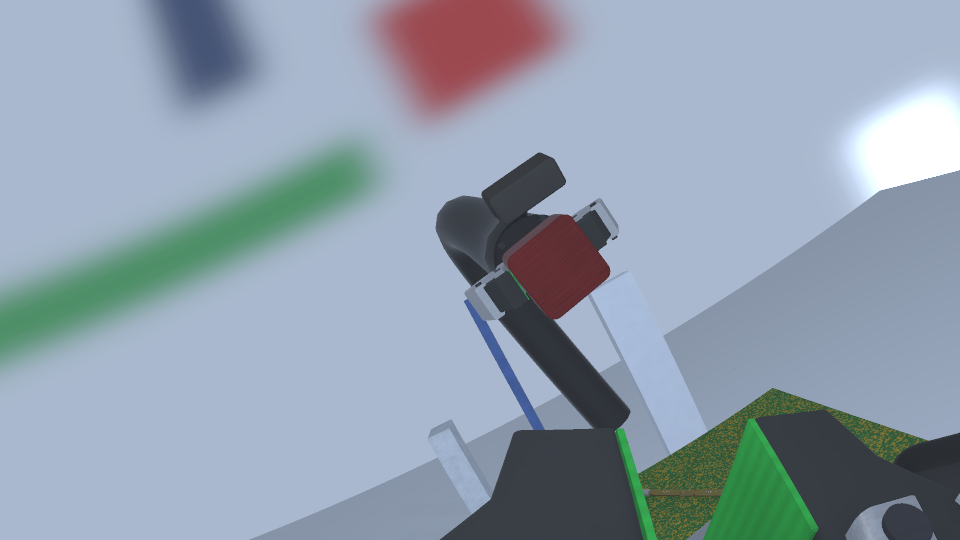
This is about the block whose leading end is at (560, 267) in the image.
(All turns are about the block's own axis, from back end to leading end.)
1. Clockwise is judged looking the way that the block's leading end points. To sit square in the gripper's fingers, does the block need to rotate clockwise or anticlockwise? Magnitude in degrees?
anticlockwise, 4 degrees
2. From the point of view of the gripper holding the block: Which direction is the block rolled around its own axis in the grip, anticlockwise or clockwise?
clockwise
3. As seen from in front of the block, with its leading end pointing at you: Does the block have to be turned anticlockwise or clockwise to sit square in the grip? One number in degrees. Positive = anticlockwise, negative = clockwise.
-4
